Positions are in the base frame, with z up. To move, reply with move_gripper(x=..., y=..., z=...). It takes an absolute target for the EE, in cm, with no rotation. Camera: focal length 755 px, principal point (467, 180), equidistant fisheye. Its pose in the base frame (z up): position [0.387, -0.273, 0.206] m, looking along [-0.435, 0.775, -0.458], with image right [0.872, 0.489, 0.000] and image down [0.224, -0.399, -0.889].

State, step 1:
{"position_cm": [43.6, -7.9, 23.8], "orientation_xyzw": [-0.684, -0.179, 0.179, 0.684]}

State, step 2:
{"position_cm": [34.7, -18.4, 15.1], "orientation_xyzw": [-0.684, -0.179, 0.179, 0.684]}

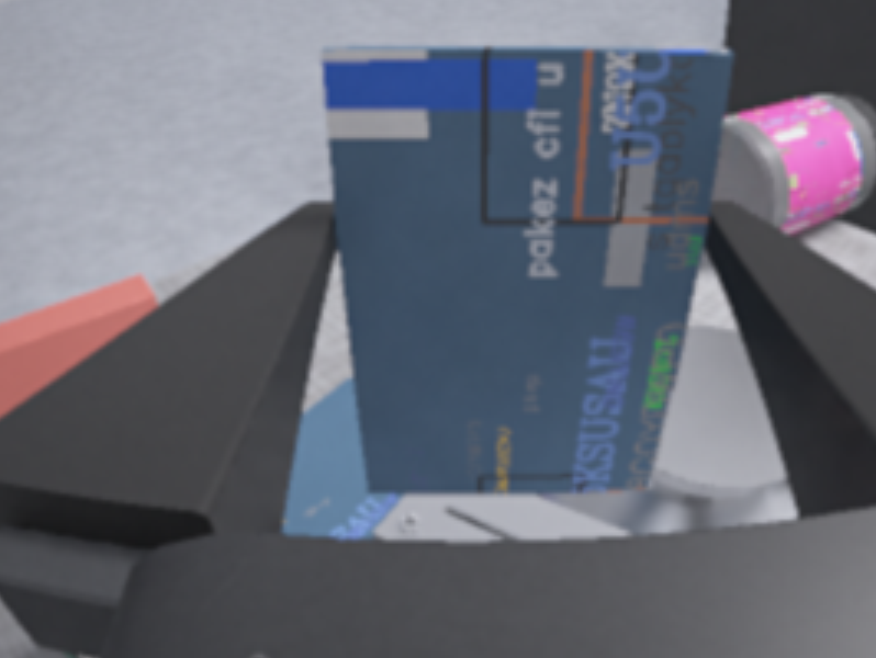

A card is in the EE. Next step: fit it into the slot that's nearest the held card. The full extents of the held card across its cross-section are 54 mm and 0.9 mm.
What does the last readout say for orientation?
[-0.684, -0.179, 0.179, 0.684]

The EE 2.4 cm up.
move_gripper(x=34.7, y=-18.4, z=17.5)

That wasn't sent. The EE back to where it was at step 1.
move_gripper(x=43.6, y=-7.9, z=23.8)

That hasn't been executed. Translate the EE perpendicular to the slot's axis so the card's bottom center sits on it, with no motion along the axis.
move_gripper(x=36.0, y=-18.4, z=15.1)
